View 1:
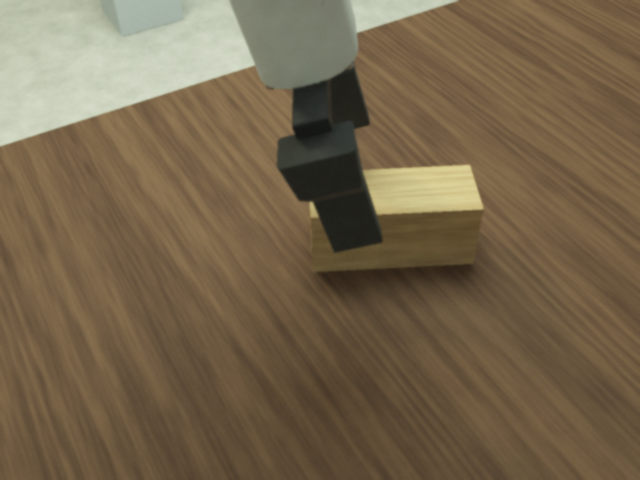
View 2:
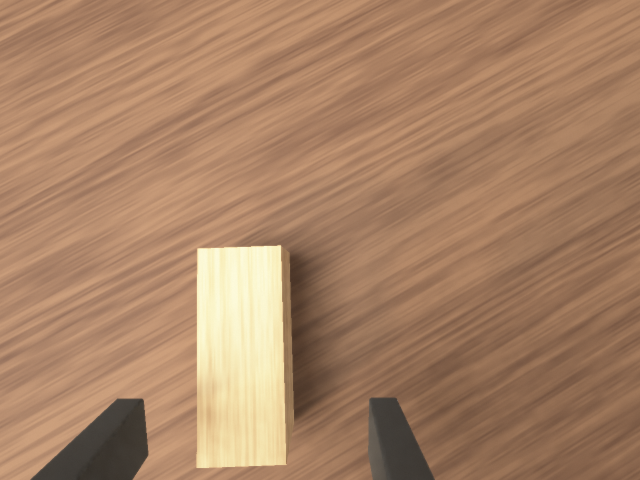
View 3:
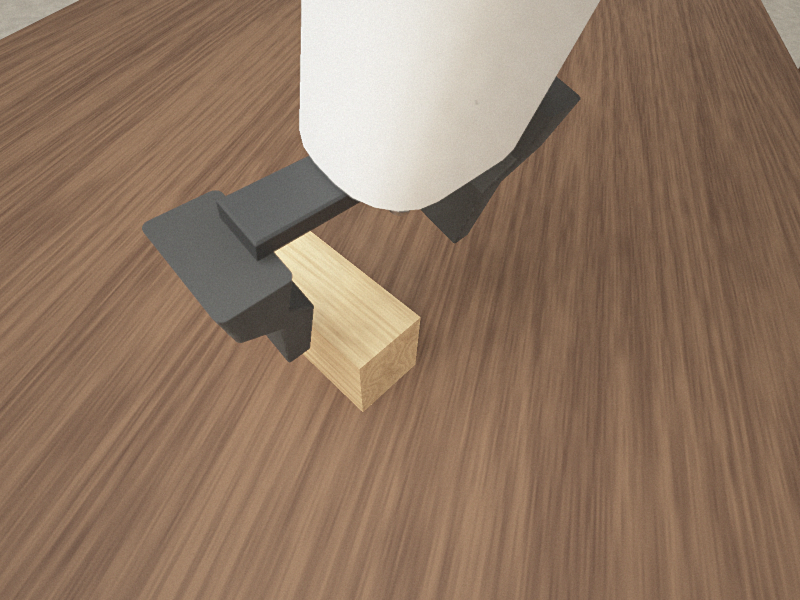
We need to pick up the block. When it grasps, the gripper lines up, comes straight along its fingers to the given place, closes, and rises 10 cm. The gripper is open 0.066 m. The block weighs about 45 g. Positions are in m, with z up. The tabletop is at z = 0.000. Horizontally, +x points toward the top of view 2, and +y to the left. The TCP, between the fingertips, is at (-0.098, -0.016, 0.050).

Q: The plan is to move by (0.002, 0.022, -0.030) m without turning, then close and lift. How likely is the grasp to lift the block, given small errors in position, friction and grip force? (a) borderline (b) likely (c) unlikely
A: b

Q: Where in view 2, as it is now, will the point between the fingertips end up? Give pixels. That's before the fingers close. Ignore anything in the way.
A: (215, 389)

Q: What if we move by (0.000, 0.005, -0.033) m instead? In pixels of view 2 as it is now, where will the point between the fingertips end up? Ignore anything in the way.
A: (260, 391)

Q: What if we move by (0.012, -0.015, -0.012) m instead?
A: (309, 375)
